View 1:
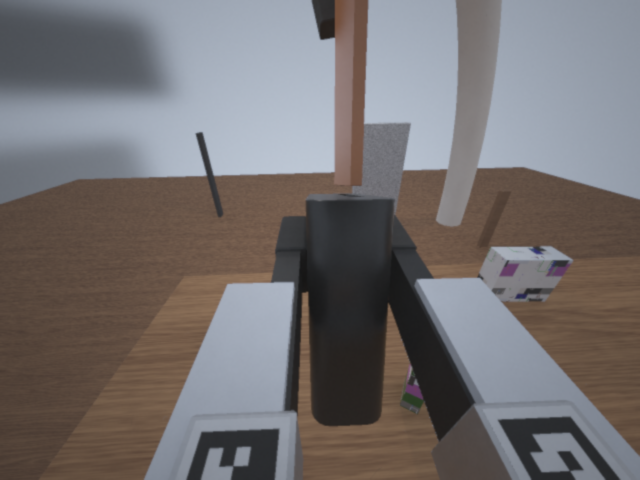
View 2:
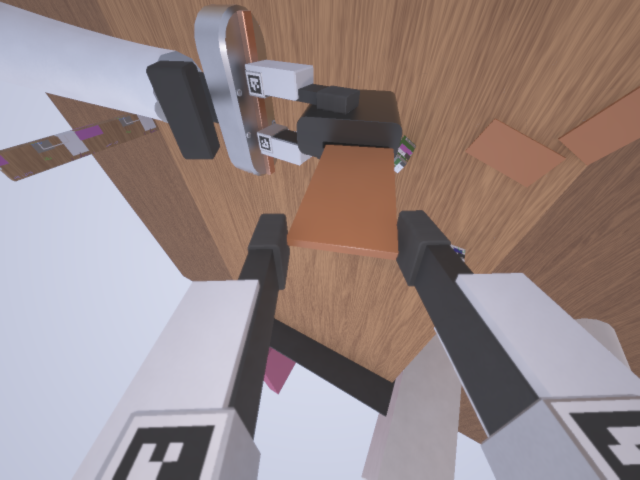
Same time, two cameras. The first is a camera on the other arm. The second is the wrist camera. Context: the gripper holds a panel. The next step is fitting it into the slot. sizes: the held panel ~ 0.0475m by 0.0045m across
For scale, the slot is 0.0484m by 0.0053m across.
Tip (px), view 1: (345, 185)
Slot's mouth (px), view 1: (347, 195)
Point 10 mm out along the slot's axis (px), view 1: (347, 172)
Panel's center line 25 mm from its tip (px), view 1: (346, 128)
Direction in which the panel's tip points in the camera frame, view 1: [0.01, 0.97, 0.25]
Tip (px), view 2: (358, 149)
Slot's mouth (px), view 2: (355, 147)
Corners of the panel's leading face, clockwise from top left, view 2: (326, 144), (393, 148), (392, 154), (326, 150)
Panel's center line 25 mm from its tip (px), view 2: (355, 166)
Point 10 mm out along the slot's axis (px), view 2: (354, 153)
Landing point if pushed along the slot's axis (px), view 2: (359, 147)
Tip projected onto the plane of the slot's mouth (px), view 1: (345, 194)

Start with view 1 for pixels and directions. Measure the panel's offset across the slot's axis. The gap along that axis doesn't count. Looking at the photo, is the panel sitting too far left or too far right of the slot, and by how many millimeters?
Too far left, 1.1 mm

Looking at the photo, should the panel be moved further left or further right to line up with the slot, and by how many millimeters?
Further right, 1.1 mm

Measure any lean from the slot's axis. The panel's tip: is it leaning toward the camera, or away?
away

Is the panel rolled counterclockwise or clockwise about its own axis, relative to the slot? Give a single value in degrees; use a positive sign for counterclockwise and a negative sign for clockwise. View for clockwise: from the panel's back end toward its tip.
2

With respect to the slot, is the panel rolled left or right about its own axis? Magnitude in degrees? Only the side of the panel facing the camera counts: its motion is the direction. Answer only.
2 degrees right

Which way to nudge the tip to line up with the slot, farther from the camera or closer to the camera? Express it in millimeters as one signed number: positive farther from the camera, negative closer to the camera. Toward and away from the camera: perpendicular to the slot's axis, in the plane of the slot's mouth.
-2.7

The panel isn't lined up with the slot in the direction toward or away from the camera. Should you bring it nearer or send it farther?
Nearer

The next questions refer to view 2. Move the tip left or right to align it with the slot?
Left

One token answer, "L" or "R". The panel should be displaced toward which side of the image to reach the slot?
L
